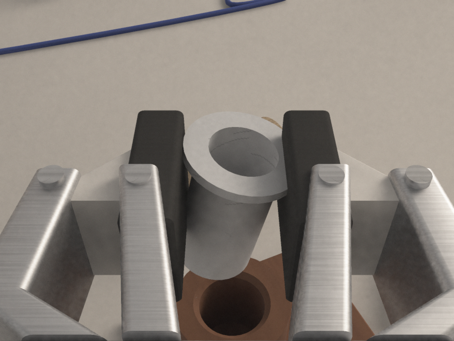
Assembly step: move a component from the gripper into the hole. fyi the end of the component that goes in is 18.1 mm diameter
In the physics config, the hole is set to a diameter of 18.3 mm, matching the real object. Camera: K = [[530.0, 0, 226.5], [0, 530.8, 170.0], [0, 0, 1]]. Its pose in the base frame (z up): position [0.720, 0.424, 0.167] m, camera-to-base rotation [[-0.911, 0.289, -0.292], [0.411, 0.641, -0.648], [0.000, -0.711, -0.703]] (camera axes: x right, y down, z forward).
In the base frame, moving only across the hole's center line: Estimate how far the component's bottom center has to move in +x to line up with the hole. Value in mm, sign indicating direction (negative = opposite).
-5
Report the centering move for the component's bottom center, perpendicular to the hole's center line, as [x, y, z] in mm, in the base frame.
[-4.6, 1.1, 0.0]
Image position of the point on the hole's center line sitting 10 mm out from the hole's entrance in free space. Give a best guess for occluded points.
(232, 282)
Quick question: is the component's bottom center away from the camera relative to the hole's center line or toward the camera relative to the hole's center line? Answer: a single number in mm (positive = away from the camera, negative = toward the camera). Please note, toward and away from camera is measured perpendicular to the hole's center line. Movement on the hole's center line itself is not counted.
-1
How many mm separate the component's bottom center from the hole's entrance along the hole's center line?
26 mm
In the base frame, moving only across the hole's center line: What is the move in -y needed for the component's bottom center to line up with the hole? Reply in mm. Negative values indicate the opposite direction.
-1
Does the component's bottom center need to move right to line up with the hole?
yes
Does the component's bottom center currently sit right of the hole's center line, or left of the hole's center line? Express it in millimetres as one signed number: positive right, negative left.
-5
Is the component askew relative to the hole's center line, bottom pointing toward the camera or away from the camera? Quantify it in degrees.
0°
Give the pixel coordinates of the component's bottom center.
(213, 247)
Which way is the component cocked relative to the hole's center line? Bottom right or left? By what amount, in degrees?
left, 12°
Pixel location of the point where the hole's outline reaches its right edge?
(264, 302)
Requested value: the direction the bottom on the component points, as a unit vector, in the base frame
[0.19, -0.08, -0.98]
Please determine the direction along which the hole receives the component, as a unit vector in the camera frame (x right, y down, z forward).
[0.00, 0.71, 0.70]
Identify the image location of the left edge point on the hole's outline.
(198, 302)
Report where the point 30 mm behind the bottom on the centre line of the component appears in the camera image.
(241, 158)
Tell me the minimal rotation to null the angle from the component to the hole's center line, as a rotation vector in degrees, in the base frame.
[5, 11, 0]
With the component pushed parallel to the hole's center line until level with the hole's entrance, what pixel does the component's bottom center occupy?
(215, 305)
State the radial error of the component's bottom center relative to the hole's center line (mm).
5 mm
